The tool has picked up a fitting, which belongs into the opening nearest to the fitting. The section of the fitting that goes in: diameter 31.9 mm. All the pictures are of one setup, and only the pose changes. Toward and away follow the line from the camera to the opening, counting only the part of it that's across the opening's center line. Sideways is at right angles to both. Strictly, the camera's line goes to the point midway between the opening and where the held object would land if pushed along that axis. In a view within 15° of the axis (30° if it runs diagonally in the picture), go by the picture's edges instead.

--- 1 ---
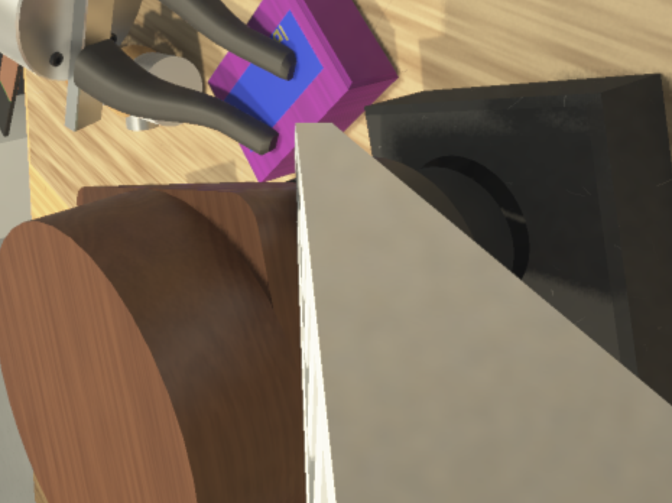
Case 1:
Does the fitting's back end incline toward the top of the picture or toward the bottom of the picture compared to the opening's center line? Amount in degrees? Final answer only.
1° down

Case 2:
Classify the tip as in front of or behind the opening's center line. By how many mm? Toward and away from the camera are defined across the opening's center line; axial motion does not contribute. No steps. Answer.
2 mm behind

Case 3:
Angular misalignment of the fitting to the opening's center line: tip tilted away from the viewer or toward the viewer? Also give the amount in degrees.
4° away

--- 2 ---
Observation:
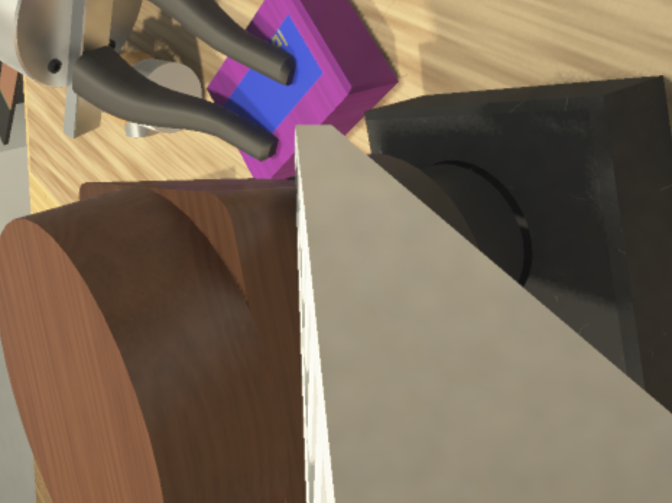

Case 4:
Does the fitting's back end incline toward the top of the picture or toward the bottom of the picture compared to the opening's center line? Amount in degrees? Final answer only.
0°

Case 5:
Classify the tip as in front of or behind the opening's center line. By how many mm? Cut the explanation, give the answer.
0 mm

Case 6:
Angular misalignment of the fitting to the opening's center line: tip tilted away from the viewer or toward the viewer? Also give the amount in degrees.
0°

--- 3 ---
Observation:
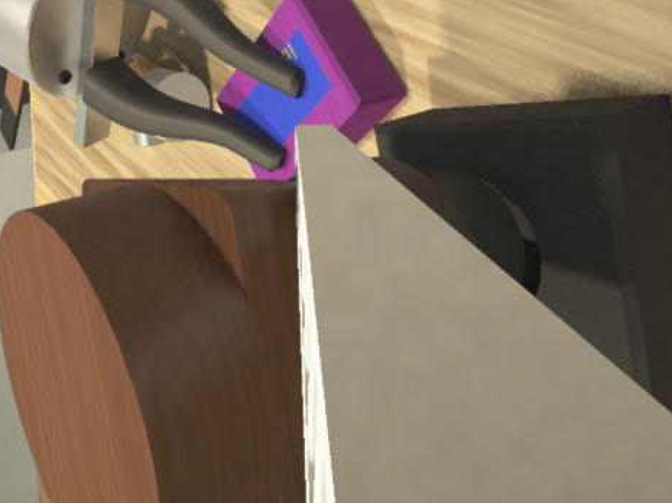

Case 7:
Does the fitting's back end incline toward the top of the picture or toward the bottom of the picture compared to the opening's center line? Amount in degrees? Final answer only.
1° up

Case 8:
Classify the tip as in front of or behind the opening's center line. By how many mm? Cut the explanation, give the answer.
2 mm in front

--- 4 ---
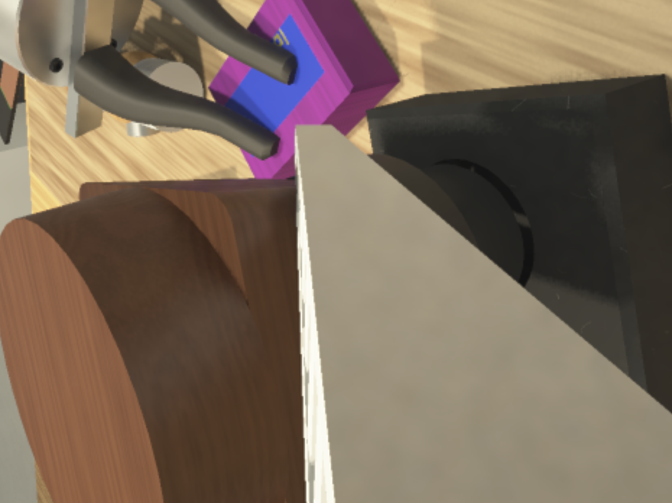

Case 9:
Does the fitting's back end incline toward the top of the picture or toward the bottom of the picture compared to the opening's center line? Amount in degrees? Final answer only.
0°

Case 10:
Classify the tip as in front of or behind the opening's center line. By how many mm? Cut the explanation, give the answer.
0 mm

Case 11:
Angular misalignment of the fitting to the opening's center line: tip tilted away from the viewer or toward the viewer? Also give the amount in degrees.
0°

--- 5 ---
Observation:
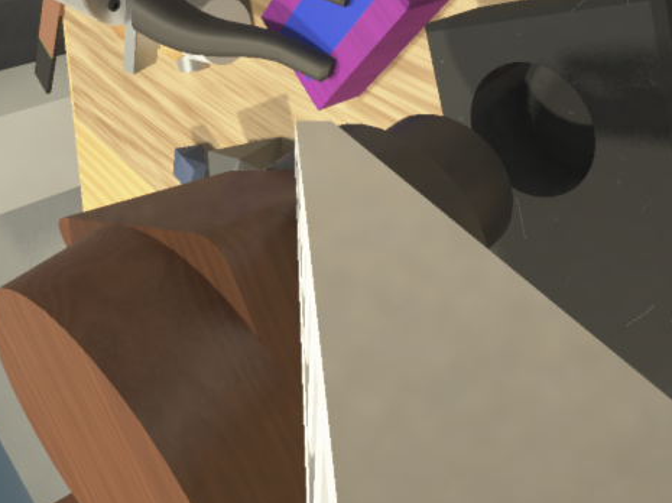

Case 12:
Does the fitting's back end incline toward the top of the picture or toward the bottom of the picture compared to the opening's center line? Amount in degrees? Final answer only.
9° down

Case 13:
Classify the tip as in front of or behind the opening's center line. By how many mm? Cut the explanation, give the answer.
2 mm behind

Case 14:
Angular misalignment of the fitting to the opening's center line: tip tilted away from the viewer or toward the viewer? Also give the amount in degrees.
1° away

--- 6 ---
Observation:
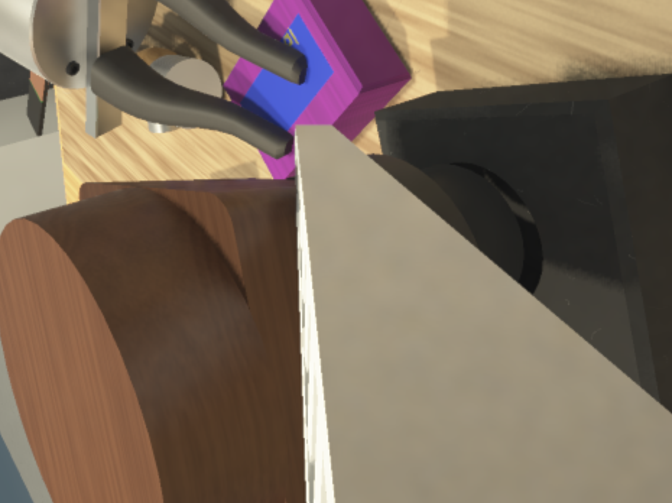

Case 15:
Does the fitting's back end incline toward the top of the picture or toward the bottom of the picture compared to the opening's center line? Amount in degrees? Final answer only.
1° up

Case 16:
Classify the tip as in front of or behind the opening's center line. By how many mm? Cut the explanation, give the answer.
2 mm behind

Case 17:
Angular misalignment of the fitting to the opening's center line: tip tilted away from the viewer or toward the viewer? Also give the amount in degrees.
4° away

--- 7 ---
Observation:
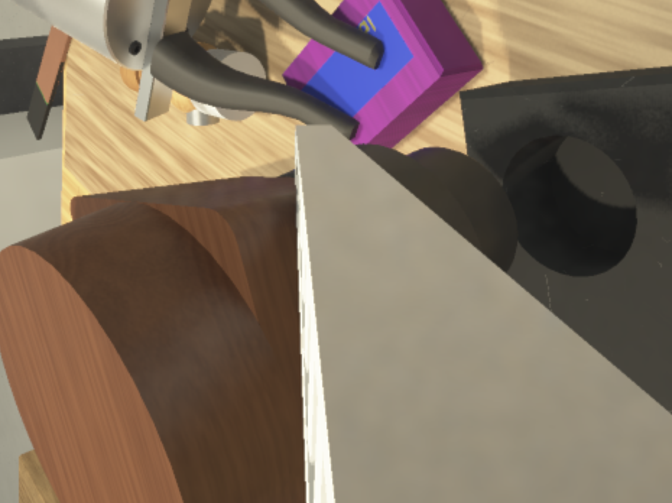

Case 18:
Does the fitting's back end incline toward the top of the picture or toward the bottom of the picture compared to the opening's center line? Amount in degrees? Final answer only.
7° down

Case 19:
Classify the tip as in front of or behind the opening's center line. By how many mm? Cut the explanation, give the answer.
7 mm behind
